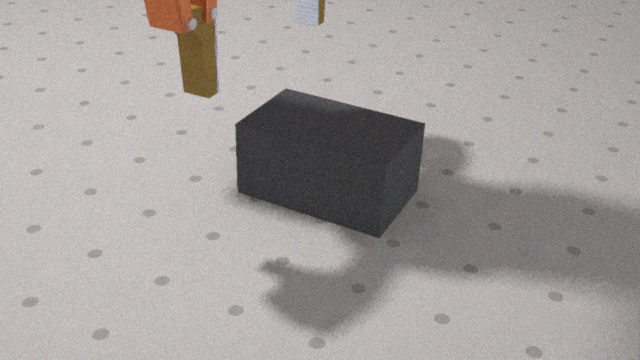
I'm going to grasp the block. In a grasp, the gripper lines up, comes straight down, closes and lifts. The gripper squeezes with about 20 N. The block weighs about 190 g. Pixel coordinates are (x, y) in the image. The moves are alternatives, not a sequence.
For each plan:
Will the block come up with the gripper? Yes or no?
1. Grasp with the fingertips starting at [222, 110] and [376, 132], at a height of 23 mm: No
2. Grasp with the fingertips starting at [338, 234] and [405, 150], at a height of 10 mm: Yes
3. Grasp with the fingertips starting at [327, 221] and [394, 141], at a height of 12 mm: Yes
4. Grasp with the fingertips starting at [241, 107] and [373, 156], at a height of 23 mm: No
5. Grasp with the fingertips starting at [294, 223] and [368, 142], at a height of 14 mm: Yes
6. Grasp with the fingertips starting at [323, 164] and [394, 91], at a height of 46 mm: No
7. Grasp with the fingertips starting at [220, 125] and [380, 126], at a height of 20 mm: No
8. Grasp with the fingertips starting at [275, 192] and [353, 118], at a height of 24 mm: Yes
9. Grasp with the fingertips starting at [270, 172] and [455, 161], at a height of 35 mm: No
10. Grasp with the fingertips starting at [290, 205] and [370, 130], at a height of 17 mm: Yes
